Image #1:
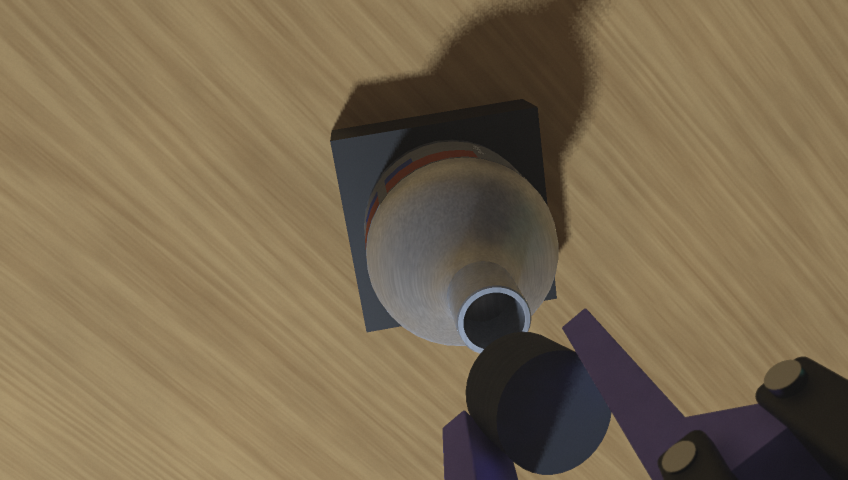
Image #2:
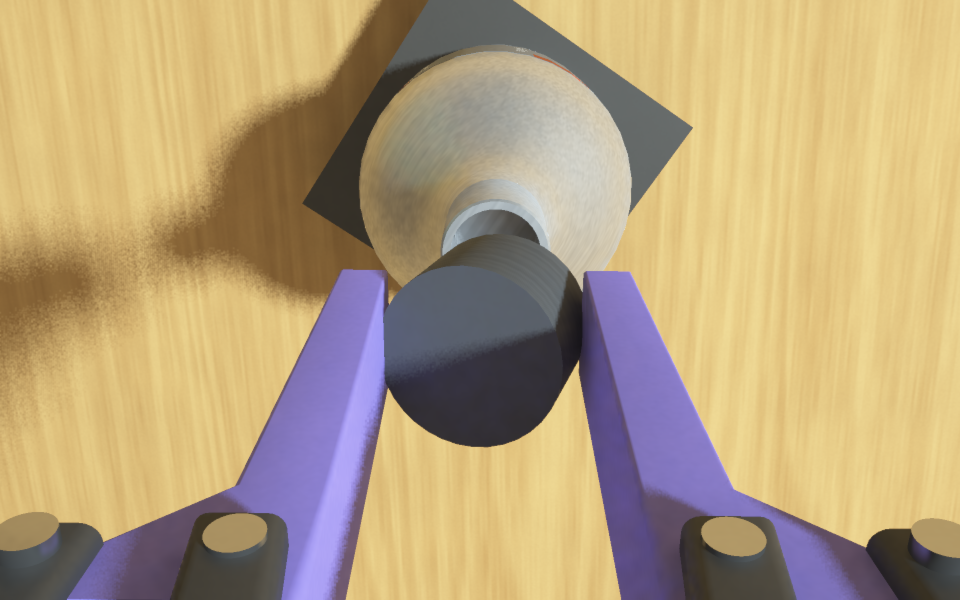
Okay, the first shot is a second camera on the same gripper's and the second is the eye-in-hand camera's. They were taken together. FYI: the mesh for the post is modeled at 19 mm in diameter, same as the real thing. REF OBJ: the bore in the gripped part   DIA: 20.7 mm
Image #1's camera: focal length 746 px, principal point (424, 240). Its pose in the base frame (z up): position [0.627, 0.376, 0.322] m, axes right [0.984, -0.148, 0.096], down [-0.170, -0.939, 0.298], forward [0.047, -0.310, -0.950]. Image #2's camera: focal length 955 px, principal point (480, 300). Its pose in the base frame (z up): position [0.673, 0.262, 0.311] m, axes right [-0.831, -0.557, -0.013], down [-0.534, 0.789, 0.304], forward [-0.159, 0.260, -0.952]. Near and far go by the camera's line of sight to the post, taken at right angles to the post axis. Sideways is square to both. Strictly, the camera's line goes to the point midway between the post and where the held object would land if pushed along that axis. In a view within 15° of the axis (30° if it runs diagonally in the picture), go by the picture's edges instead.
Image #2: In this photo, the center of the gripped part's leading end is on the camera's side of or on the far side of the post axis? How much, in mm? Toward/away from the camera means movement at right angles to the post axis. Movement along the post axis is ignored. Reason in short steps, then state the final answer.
Image #2: leading end at (503, 317), post at (495, 253)
Image #1: leading end at (518, 387), post at (494, 321)
Let g be the gap along the axis, d the offset away from image #2's camera, and s the offset to the right in image #2
s ≈ 1.1 mm
In image #2 it looks 8.7 mm out along the axis: 0.26 g + 0.97 d - 0.01 s = 8.7
In image #1 it looks 14.5 mm out along the axis: 0.44 g - 0.85 d + 0.3 s = 14.5
Solving: g = 32.6 mm, d = 0.2 mm
Final answer: 0.2 mm to the far side

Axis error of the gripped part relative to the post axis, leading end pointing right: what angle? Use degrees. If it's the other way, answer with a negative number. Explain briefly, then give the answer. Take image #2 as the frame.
Leading end at (503, 317)
10 mm back along its center line: (483, 341)
If it were straight, that would be at (504, 342)
The difference has a component of 21.8 px left
At about 7.78 px/mm, that's 21.8 / 7.78 = 2.8 mm
Its back end leans asin(2.8 / 10) = 16° that way, so its leading end points right
Final answer: 16

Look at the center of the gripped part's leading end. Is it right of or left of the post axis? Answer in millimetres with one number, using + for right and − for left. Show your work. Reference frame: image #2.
Leading end at (503, 317), post at (495, 253)
Gap along the axis ≈ 32.8 mm
Pushed straight on, it lands at (501, 255)
Its miss has a component of 6.3 px right
Scale that way ≈ 5.85 px/mm
Offset = 6.3 / 5.85 = 1.1 mm
Final answer: 1.1
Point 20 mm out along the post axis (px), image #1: (510, 357)
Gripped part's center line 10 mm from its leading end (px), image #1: (540, 402)
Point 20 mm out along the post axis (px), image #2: (495, 288)
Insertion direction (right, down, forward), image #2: [0.01, -0.30, 0.95]
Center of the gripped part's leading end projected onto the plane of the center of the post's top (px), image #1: (490, 323)

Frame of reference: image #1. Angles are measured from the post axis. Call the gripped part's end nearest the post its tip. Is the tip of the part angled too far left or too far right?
Too far left

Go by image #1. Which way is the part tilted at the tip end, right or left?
Left
